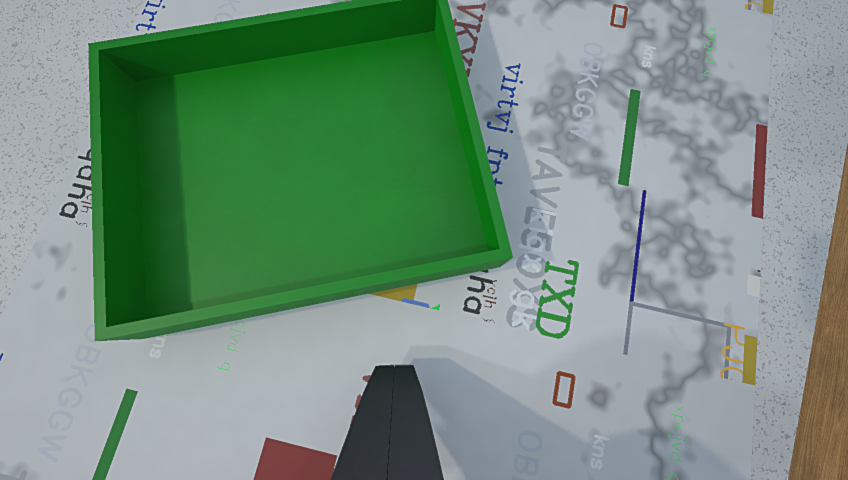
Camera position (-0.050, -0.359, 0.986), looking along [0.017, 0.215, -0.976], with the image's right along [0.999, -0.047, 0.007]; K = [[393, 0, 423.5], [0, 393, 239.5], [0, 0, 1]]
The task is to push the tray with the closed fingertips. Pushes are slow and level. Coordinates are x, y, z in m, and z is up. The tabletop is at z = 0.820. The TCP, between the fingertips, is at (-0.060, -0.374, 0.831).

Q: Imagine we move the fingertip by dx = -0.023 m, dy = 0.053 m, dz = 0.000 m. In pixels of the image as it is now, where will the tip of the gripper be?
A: (335, 235)

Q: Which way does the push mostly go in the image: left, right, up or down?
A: up

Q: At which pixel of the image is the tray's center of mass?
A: (301, 162)

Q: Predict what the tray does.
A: It slides along with almost no turn.
